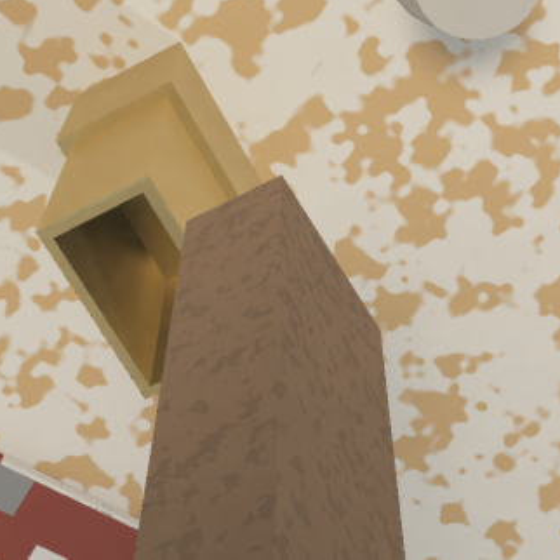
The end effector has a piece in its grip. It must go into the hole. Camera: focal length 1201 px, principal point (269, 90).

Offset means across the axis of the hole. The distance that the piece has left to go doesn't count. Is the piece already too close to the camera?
Yes
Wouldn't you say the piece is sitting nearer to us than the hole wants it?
Yes
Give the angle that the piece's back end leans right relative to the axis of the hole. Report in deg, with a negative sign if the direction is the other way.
-1
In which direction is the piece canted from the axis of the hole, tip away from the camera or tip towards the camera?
towards
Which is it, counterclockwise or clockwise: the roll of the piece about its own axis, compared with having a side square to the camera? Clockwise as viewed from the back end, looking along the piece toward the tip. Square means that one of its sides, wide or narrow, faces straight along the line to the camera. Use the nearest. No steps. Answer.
counterclockwise
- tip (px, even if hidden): (285, 271)
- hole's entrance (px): (146, 292)
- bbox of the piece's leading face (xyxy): [200, 181, 367, 354]
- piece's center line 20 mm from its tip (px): (284, 370)
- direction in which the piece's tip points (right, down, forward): [0.02, -0.42, 0.91]
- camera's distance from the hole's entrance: 17.4 cm
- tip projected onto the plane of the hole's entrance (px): (283, 220)
